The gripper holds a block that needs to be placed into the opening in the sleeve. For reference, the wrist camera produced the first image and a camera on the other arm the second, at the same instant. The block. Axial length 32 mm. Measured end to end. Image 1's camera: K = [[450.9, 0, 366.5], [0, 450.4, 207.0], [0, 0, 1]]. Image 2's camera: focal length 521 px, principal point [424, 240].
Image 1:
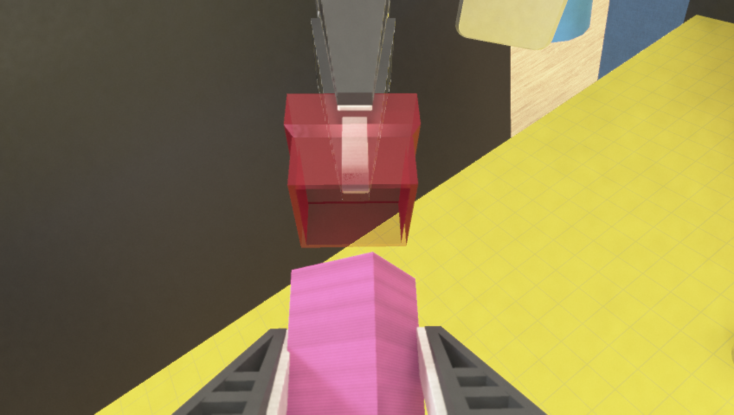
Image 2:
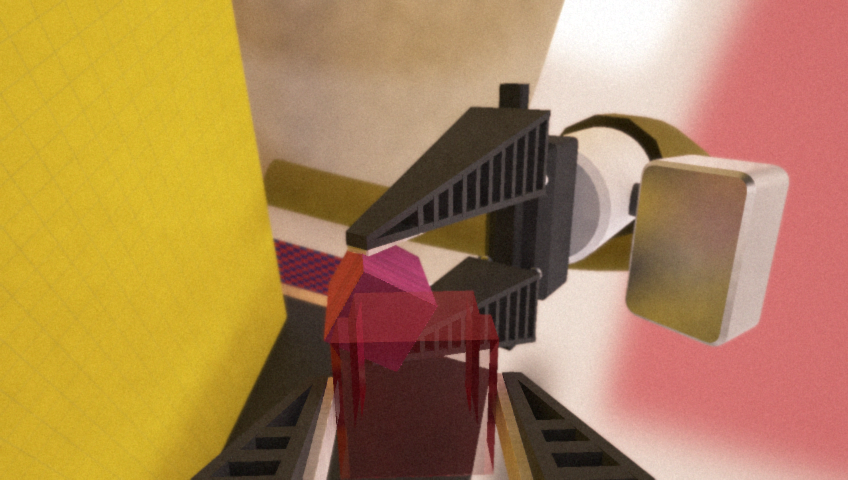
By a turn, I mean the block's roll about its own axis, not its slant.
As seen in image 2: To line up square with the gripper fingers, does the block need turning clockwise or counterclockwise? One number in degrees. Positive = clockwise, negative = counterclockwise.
-31
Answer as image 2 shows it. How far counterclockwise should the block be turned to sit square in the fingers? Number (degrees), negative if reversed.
+31
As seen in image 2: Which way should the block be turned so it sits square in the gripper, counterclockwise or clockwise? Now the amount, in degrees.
Counterclockwise, 31 degrees
